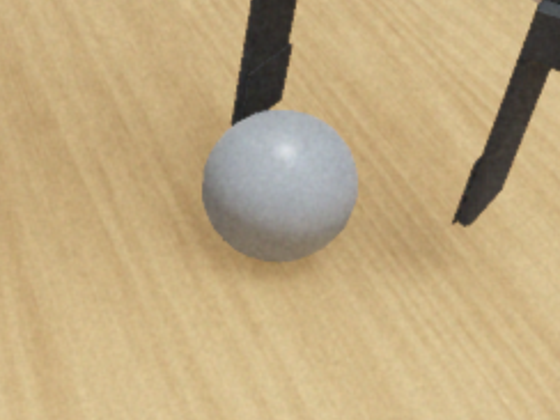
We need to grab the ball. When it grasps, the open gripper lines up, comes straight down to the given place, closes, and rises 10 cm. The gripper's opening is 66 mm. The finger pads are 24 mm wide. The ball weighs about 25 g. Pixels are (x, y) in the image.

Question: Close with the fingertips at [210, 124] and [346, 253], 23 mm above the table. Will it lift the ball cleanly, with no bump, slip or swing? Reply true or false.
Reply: true
